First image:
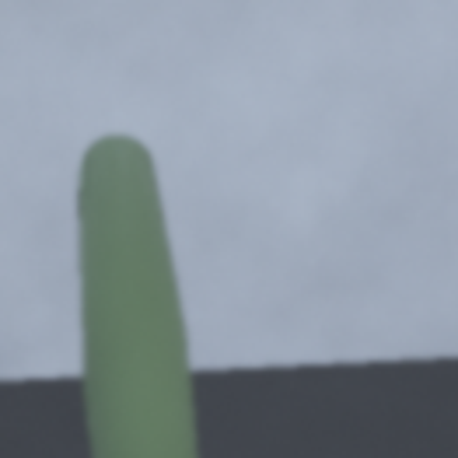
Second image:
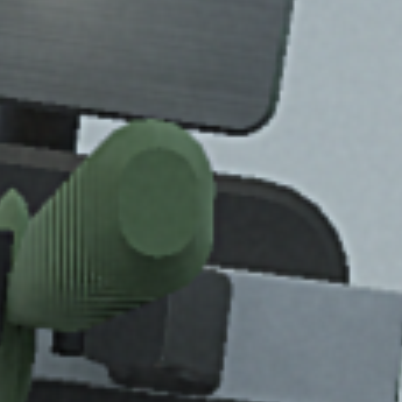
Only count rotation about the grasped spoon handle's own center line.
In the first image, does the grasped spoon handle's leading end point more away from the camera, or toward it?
away

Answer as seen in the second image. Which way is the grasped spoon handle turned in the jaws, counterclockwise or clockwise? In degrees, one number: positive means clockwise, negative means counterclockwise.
-6

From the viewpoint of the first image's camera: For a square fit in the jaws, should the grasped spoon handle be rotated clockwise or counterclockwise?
counterclockwise
